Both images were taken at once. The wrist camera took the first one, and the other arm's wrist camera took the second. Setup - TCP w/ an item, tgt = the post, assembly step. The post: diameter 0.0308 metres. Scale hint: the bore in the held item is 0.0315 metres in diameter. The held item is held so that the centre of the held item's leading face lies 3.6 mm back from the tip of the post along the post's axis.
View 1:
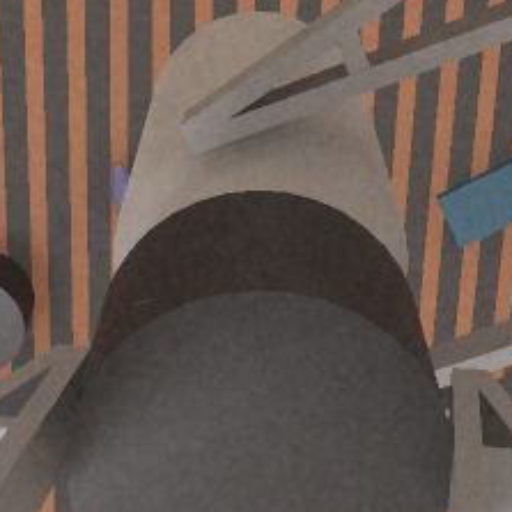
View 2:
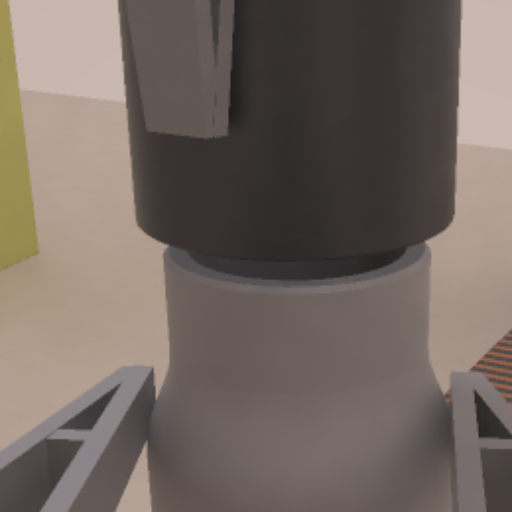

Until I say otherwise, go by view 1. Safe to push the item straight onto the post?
Yes. It's lined up and straight, so guide it straight on.
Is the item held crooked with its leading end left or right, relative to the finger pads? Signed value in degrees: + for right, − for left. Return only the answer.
-6
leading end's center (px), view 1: [260, 346]
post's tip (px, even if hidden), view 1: [262, 333]
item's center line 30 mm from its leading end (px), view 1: [261, 465]
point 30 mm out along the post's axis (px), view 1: [263, 446]
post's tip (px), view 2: [297, 245]
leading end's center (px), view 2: [295, 214]
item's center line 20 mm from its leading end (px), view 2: [291, 30]
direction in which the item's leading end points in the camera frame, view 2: [0.00, 0.89, 0.45]
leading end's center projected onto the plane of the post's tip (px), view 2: [296, 245]
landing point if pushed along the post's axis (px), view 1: [260, 334]
